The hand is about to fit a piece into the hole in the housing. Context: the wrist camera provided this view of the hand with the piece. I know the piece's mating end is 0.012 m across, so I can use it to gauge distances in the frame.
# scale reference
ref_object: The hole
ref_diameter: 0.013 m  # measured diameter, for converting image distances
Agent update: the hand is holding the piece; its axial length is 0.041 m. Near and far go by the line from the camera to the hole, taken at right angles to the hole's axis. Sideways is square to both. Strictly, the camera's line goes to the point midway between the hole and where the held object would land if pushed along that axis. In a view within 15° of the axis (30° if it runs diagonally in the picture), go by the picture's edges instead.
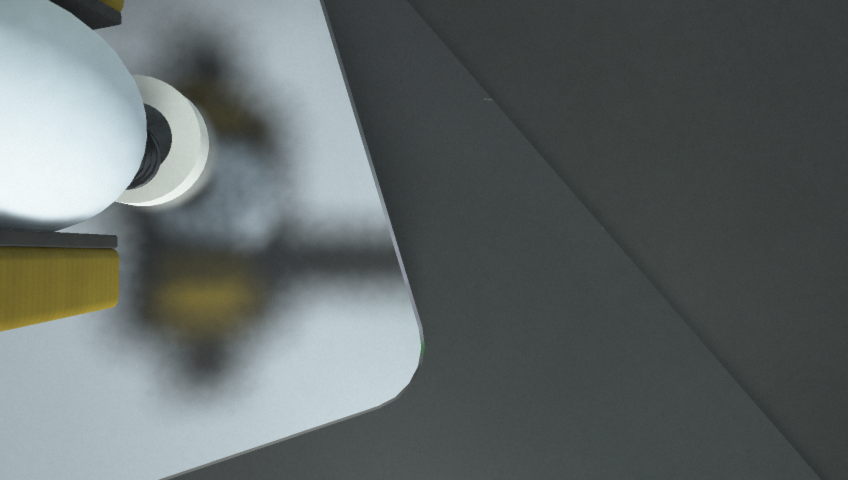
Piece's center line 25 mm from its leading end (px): (20, 121)
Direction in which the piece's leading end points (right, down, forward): [-0.17, -0.02, 0.99]
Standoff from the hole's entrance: 1 mm
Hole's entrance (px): (132, 138)
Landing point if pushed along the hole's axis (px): (127, 157)
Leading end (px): (125, 156)
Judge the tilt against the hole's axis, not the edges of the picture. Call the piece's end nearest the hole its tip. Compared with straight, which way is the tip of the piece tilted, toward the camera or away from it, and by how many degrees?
Away from the camera, 5.7°
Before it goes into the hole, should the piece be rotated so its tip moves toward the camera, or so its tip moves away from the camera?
It should be rotated so its tip moves toward the camera.
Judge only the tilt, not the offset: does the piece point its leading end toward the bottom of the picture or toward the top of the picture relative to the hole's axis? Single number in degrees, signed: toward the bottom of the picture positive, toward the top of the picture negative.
-1.4
